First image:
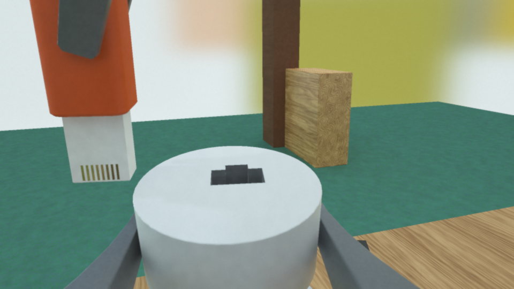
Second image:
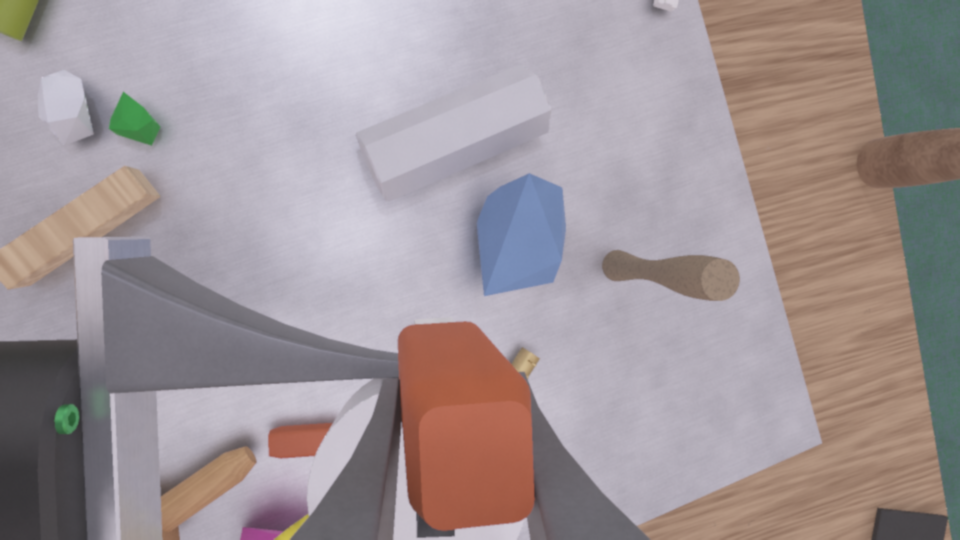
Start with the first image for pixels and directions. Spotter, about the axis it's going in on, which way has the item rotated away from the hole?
Counterclockwise

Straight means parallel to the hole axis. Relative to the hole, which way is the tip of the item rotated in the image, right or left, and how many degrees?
Left, 2 degrees

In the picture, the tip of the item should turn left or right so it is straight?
right

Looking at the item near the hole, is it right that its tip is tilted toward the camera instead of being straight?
Yes

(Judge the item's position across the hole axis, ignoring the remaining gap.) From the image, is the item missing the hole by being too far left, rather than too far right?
Yes

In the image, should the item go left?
No
